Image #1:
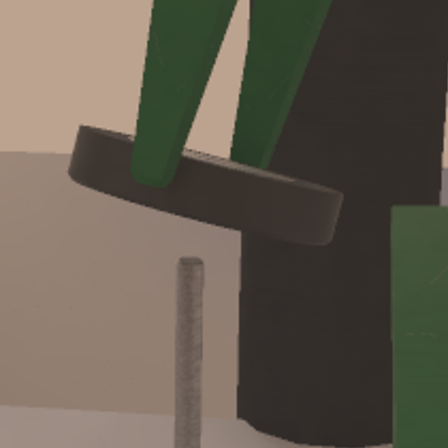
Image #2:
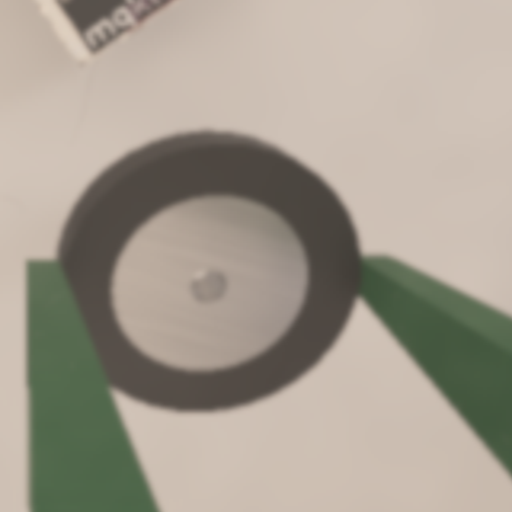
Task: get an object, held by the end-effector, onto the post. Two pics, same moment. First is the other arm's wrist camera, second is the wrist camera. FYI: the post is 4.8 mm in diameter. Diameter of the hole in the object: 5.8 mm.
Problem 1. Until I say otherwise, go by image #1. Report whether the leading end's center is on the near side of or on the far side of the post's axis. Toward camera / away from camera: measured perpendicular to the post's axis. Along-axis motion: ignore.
Near side
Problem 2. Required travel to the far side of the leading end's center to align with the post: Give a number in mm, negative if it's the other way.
0.9
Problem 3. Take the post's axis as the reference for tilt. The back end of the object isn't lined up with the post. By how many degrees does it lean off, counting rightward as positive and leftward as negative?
+14°
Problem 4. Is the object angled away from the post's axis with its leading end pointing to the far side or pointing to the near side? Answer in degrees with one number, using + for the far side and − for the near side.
-9
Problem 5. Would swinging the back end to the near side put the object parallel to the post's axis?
Yes
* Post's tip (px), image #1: (189, 259)
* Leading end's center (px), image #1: (198, 210)
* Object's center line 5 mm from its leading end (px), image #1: (205, 182)
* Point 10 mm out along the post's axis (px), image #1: (190, 203)
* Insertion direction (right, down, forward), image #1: [-0.01, 0.98, 0.18]
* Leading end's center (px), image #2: (193, 264)
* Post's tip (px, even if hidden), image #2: (194, 245)
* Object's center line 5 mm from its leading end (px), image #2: (201, 275)
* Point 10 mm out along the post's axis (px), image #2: (197, 256)
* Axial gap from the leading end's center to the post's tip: 9.0 mm
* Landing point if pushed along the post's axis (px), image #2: (191, 253)
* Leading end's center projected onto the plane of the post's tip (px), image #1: (197, 260)
